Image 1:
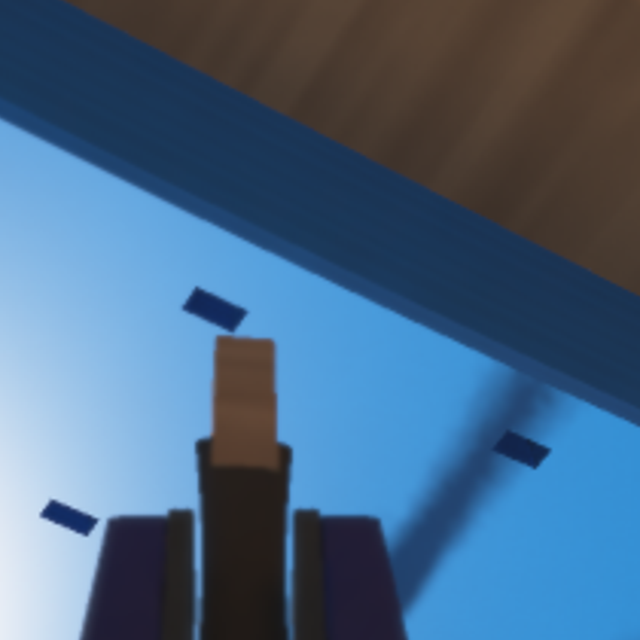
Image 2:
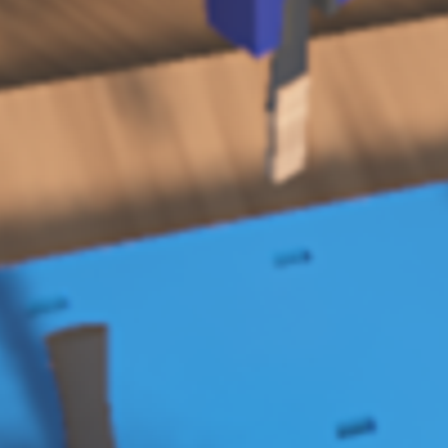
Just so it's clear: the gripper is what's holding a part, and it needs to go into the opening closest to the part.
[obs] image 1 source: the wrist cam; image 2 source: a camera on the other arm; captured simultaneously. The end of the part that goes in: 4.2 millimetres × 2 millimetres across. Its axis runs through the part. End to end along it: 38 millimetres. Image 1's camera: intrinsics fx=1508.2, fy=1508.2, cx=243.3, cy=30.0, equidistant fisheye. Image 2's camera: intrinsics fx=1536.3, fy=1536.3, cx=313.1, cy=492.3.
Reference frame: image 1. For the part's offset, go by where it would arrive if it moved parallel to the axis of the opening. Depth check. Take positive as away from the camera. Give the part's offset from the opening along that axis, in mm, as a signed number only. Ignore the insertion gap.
-3.9

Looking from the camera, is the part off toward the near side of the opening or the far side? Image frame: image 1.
Near side

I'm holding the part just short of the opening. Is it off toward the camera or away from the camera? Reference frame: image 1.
It's off toward the camera.

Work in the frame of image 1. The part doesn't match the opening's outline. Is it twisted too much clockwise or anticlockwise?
anticlockwise

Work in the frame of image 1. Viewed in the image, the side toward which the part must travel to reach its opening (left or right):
Left

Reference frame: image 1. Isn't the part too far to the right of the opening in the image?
Yes
